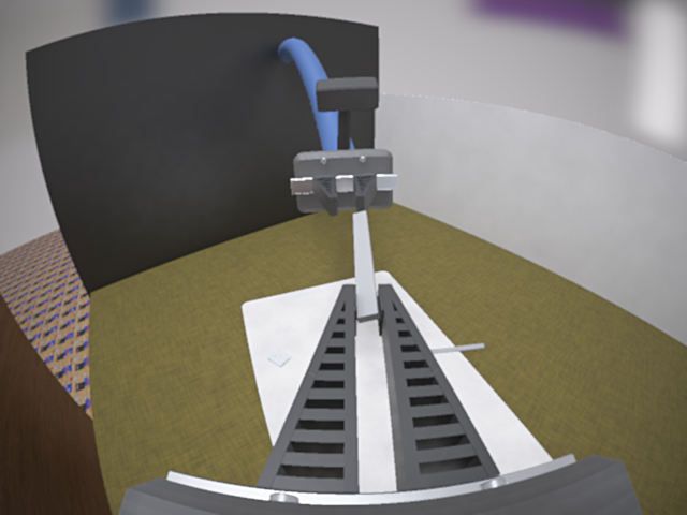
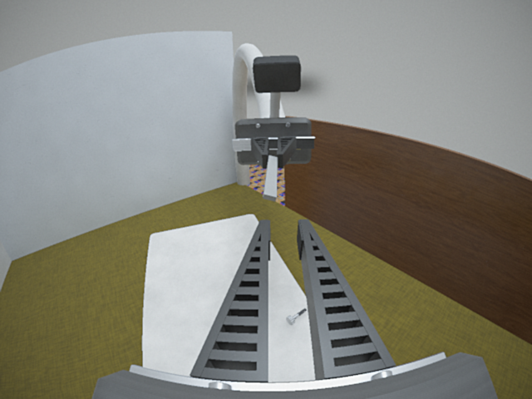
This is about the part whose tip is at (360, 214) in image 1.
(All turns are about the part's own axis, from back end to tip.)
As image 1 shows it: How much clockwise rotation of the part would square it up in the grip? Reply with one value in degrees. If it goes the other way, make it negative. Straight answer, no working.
16.6

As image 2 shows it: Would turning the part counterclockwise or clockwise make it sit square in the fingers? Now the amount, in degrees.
Counterclockwise, 16.6 degrees
